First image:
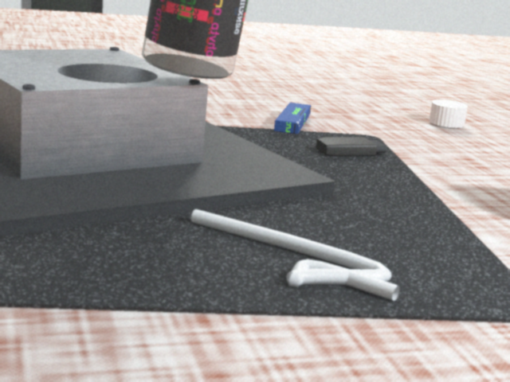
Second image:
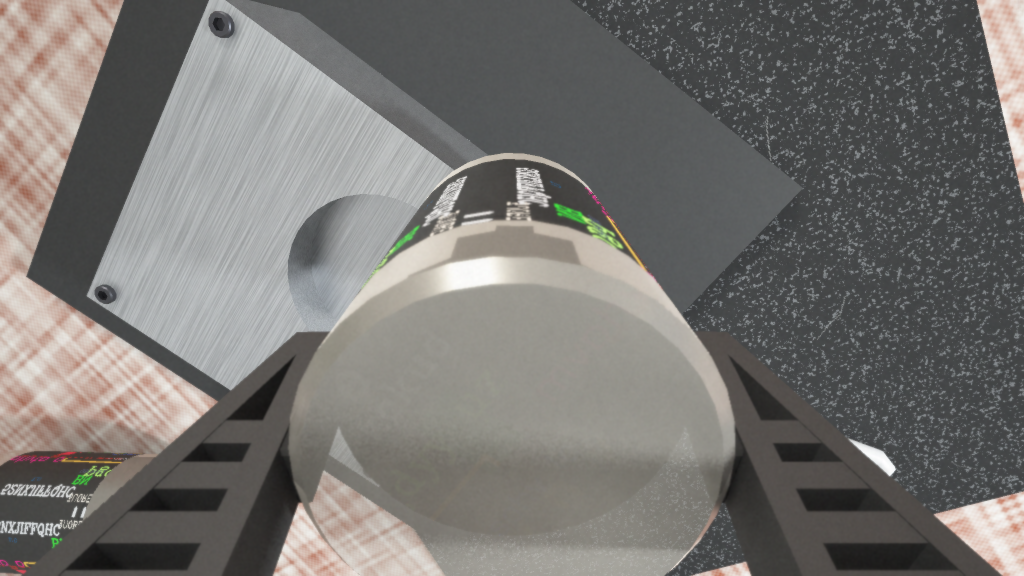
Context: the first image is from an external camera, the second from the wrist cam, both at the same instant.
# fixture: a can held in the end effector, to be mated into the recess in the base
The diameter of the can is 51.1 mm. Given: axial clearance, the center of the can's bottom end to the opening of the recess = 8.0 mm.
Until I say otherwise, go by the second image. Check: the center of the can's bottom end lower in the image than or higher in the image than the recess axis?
Higher
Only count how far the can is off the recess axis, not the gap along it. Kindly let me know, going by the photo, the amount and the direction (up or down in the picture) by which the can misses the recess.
Up, 14 mm
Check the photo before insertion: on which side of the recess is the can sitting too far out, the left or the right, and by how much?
The right, 41 mm
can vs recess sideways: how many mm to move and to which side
41 mm, left
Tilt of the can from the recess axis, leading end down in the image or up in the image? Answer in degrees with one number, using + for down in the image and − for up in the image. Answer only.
-1
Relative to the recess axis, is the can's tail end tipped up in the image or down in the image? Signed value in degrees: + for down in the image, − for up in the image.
1
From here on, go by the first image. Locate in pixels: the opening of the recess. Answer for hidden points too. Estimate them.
(108, 73)
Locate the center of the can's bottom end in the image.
(187, 65)
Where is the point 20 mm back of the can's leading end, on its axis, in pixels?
(193, 30)
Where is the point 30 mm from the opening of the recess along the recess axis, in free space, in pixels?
(110, 17)
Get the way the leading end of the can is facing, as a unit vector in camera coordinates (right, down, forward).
[-0.21, 0.91, 0.35]
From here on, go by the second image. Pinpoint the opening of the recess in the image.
(377, 287)
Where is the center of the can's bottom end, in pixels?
(512, 252)
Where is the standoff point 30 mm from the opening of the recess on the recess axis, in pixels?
(331, 331)
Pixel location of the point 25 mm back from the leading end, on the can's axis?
(512, 287)
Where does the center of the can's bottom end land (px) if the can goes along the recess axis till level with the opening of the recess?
(515, 244)
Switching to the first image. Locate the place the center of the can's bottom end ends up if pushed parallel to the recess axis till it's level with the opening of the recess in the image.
(186, 80)
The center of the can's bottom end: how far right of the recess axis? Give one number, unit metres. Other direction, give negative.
0.043
